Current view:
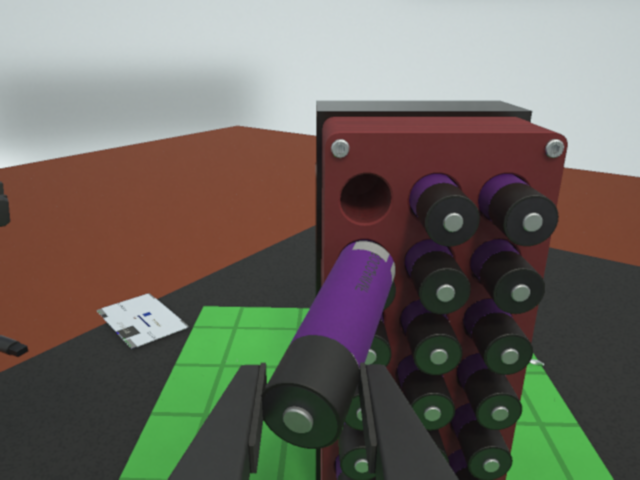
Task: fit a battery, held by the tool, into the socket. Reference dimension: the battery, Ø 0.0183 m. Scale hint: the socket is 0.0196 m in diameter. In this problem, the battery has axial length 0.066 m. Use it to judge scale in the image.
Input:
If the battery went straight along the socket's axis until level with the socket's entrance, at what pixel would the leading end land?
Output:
[356, 224]
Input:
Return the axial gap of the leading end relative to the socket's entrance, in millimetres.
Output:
39.4 mm
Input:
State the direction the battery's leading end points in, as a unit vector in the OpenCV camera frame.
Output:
[0.30, -0.43, 0.85]
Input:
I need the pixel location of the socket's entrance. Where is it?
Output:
[365, 199]
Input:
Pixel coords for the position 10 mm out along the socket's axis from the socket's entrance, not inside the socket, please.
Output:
[368, 207]
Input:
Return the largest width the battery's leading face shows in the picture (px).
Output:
58 px
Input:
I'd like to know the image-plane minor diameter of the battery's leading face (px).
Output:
49 px
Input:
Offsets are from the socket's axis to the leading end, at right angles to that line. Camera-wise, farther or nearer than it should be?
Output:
Farther
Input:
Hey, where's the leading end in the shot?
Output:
[366, 266]
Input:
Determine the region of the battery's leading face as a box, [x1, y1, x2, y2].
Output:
[338, 240, 395, 291]
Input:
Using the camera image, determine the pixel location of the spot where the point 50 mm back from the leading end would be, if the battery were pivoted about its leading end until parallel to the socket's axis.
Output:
[389, 360]
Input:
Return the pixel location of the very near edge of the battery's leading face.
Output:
[358, 241]
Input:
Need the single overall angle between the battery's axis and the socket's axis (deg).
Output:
19°
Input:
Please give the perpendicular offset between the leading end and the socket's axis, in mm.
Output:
10.7 mm
